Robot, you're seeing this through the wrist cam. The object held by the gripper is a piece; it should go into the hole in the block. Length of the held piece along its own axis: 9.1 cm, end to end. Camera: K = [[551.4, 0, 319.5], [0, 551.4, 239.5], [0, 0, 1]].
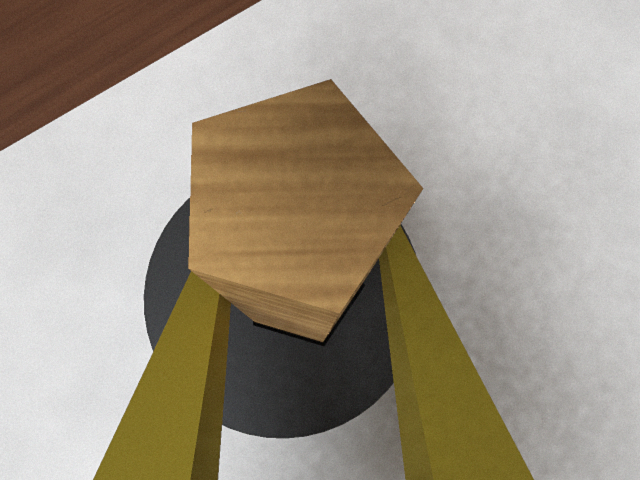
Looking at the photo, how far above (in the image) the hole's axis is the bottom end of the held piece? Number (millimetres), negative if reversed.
-0.2
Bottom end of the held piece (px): [302, 284]
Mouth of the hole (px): [303, 286]
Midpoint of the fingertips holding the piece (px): [305, 221]
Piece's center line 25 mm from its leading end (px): [301, 270]
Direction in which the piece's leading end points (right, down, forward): [-0.02, 0.22, 0.97]
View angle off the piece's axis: 8°
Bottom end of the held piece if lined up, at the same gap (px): [303, 283]
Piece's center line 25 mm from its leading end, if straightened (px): [301, 270]
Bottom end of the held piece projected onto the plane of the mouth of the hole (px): [302, 287]
